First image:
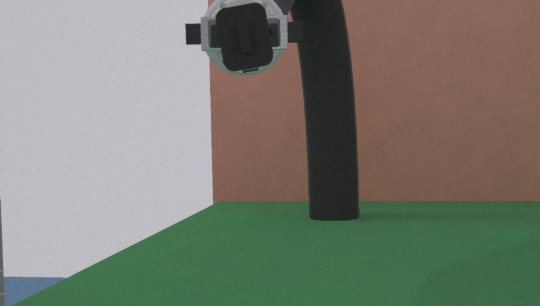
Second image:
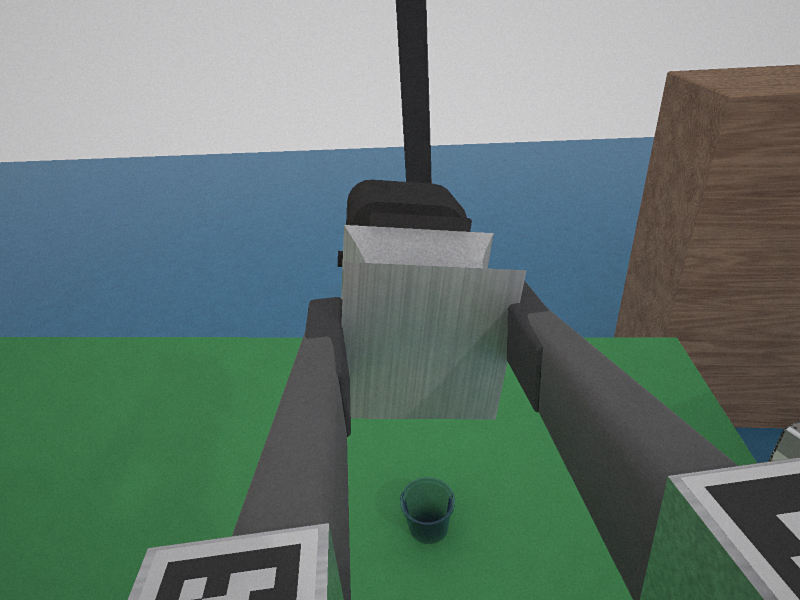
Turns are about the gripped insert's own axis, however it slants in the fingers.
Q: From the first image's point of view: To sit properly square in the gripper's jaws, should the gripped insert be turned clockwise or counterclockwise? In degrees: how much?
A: Clockwise, 9 degrees
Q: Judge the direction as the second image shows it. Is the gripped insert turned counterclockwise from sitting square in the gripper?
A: No
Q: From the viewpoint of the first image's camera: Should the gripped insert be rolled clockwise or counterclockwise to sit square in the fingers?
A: Clockwise
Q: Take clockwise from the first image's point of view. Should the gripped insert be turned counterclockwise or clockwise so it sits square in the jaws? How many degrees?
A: Clockwise, 9 degrees
